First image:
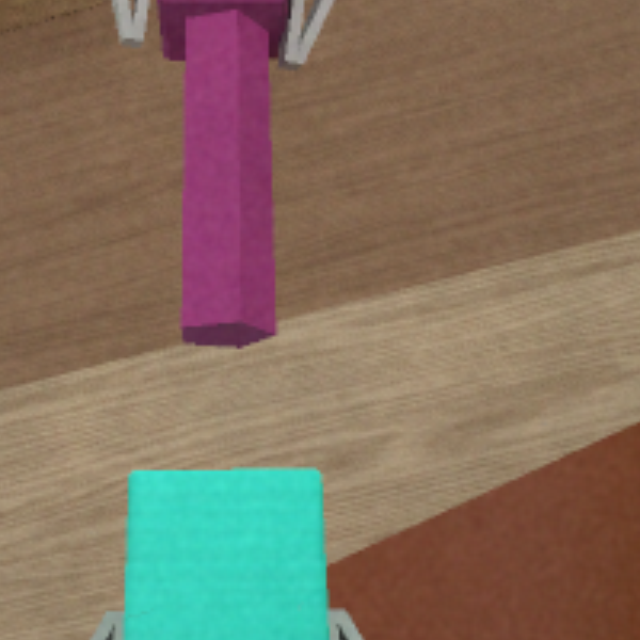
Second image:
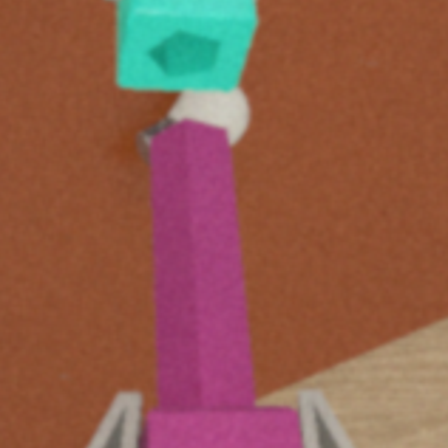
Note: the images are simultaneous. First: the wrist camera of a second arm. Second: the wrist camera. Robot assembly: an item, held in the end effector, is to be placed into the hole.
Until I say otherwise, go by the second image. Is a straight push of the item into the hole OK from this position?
Yes. It's lined up and straight, so slide it straight in.
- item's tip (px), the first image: [224, 335]
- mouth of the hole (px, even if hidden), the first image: [225, 483]
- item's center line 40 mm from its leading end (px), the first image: [223, 60]
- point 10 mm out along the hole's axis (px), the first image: [224, 398]
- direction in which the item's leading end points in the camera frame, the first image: [0.01, 0.89, -0.46]
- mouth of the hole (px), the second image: [185, 54]
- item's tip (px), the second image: [191, 140]
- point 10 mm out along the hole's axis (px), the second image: [188, 101]
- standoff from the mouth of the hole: 17.8 mm
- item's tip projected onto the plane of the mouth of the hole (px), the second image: [185, 55]
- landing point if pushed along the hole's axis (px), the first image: [225, 483]
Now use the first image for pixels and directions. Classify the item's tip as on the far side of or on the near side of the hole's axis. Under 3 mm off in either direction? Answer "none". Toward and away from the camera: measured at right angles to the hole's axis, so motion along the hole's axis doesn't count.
none
